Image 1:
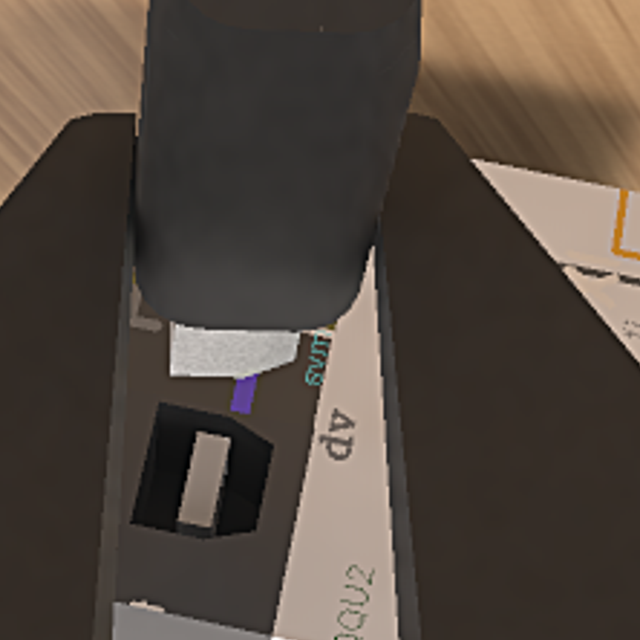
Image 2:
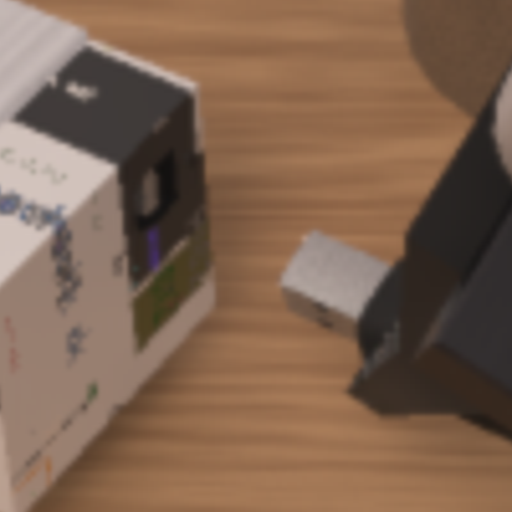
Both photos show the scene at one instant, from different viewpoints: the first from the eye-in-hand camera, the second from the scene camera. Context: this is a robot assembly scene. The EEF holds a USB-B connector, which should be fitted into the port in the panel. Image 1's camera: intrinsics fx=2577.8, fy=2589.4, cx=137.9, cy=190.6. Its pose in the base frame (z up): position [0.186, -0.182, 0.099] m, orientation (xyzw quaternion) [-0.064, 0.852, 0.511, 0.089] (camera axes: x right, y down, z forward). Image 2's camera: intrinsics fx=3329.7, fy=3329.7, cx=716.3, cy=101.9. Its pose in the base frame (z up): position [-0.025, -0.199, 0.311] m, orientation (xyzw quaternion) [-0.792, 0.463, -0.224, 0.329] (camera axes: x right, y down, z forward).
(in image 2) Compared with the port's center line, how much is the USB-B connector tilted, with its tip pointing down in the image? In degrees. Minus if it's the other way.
-1
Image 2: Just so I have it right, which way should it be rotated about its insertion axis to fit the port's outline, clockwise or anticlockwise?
Clockwise
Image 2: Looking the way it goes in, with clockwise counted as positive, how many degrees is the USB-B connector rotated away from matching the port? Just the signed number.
-11
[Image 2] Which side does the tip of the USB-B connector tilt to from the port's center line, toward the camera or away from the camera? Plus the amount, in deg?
1° away
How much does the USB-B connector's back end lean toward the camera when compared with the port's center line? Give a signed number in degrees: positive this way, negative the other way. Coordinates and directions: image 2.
1
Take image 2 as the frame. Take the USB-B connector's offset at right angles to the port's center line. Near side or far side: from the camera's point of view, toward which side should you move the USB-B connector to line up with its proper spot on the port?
Near side
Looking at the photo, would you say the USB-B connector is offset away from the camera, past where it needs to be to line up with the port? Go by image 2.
Yes
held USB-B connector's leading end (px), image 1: (231, 316)
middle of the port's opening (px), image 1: (204, 474)
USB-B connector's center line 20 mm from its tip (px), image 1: (259, 154)
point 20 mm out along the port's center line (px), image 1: (218, 347)
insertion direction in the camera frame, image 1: [-0.02, 0.47, 0.88]
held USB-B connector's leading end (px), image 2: (299, 272)
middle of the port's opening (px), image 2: (156, 193)
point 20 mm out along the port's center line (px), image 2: (301, 257)
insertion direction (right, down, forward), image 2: [-0.88, -0.35, 0.31]
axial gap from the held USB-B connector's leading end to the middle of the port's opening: 19.9 mm
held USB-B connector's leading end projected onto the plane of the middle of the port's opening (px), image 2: (155, 208)
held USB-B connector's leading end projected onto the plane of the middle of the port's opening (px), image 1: (216, 445)
